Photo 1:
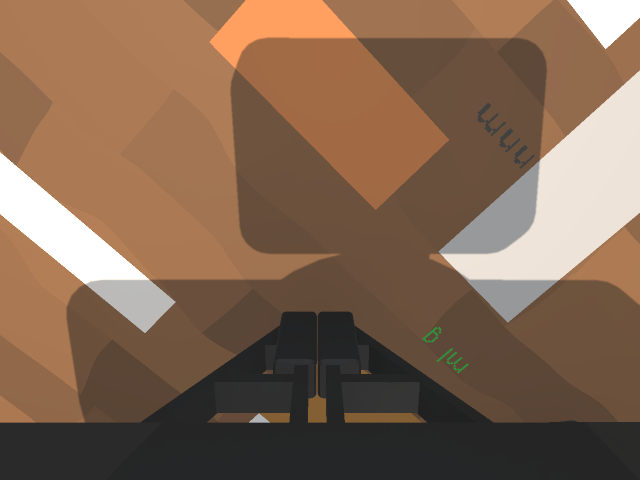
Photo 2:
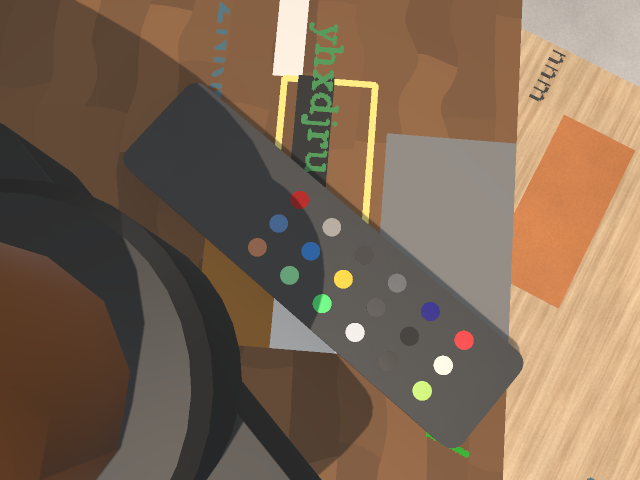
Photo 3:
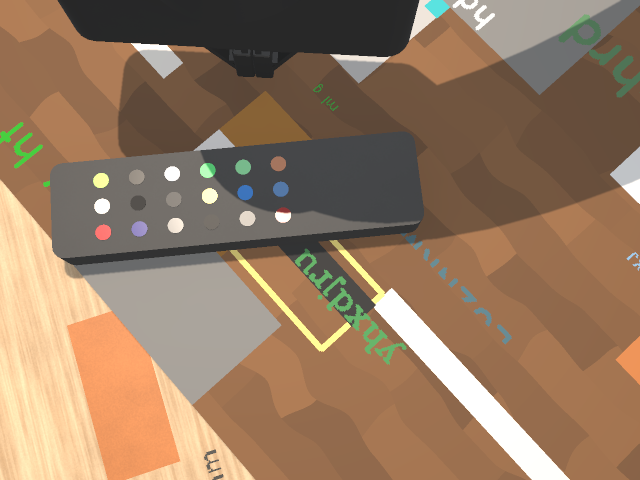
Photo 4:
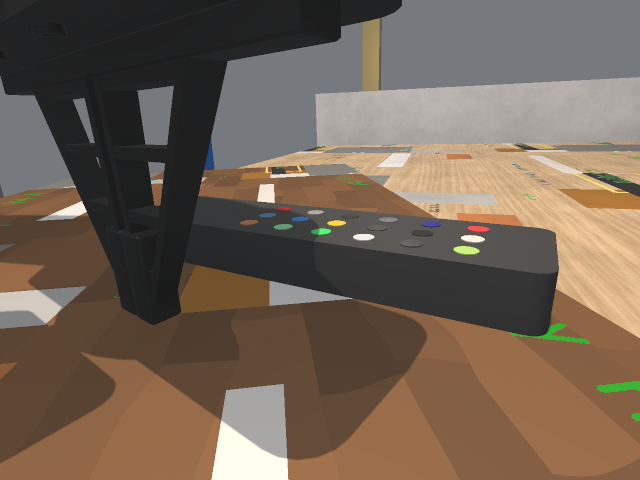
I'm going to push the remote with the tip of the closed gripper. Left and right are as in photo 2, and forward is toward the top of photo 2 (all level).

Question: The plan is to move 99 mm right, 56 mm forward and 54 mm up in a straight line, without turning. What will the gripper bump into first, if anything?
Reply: Nothing
